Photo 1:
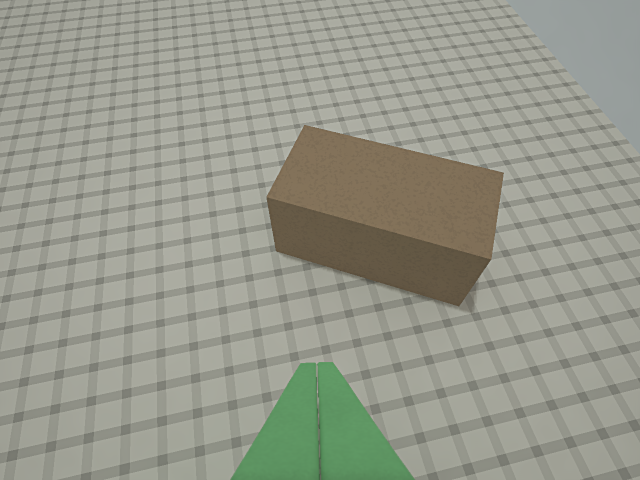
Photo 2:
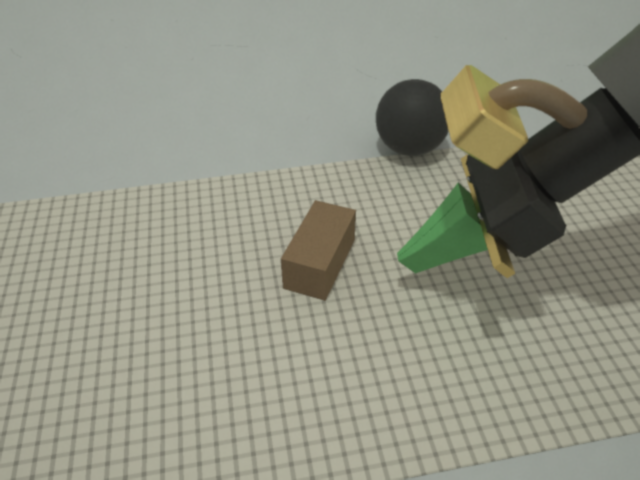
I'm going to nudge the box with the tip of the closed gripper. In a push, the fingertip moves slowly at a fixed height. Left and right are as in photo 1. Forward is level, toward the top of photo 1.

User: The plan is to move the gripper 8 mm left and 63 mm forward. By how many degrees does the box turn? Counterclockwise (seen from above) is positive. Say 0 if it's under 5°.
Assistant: -25
